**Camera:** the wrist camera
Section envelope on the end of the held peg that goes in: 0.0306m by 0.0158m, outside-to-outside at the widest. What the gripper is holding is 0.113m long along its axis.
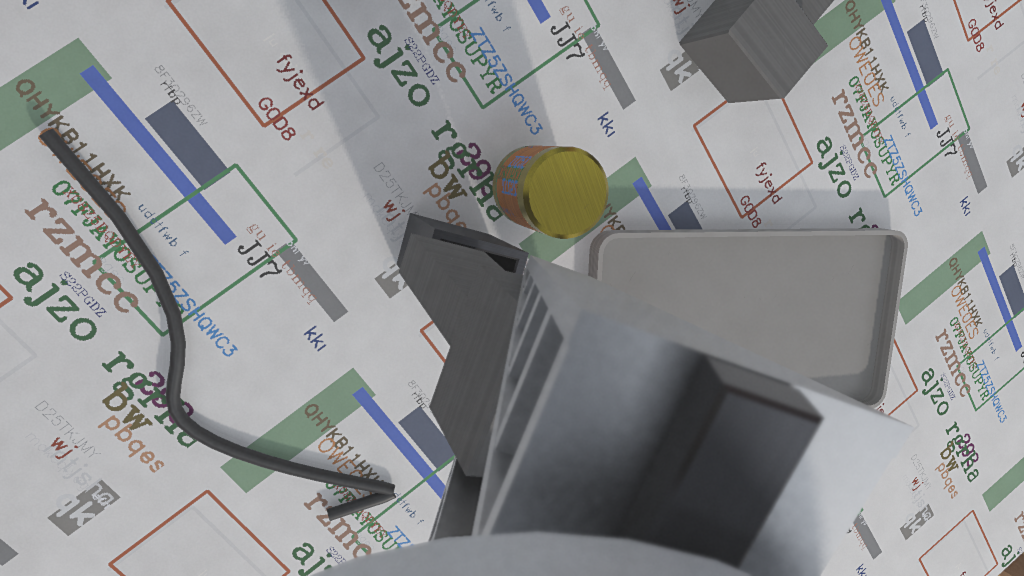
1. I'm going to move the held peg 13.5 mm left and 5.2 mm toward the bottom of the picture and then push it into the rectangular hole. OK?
No. That move goes the wrong way. Swing the held peg's back end 5° left and 9° toward the top of the picture, pivoting on its leading end. Shift the held peg 13.5 mm right and 5.2 mm toward the bottom of the picture. Then guide it straight in.
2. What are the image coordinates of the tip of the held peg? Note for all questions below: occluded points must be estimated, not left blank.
(442, 261)
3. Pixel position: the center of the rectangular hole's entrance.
(474, 271)
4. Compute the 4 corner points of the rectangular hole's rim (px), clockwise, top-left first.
(441, 240), (517, 260), (505, 300), (430, 283)
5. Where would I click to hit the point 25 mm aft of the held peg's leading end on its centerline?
(462, 284)
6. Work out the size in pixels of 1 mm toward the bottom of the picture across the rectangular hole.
2.5
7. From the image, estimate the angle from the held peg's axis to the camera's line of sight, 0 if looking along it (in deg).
25
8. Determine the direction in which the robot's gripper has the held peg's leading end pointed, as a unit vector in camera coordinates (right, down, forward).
[-0.37, -0.35, 0.86]
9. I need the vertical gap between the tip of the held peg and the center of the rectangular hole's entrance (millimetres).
3.1
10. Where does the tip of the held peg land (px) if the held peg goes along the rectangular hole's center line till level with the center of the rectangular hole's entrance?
(440, 260)
